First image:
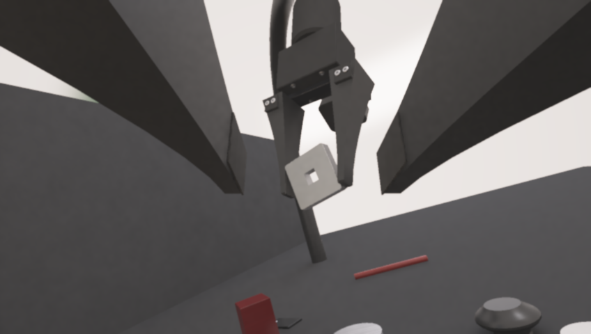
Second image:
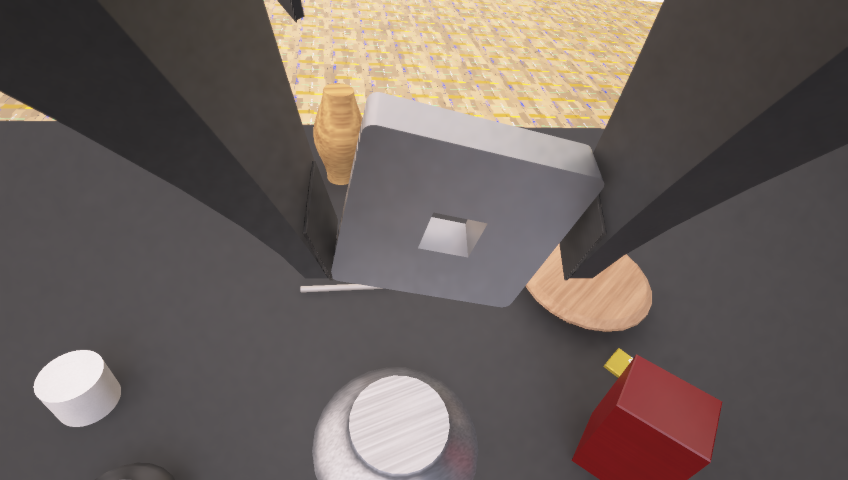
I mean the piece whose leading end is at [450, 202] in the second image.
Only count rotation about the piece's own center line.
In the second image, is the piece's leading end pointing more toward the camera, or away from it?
Away
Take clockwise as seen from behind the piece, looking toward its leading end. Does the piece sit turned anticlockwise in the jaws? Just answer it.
No
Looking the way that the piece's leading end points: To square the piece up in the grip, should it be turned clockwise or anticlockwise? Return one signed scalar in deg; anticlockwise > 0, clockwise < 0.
16
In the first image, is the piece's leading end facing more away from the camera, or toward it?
Toward
